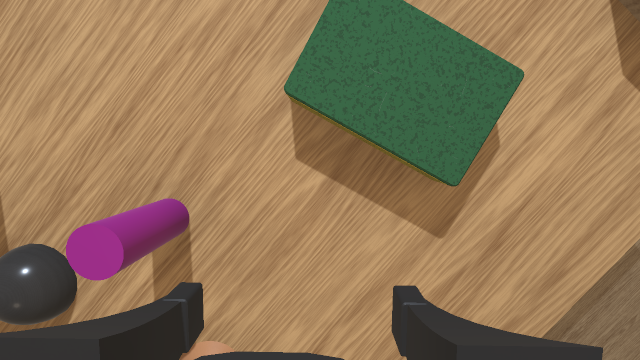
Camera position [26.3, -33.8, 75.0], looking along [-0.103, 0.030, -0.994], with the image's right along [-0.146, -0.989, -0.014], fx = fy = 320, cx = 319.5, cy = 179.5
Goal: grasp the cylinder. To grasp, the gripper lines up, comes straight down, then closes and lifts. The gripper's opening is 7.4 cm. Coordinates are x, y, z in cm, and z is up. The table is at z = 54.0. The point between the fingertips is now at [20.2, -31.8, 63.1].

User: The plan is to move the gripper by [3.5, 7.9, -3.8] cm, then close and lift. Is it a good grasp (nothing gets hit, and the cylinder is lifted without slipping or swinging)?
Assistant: Yes.

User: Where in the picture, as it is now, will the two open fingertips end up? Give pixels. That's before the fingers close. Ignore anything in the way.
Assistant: [67, 223] and [212, 225]

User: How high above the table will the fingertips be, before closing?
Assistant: 5.3 cm
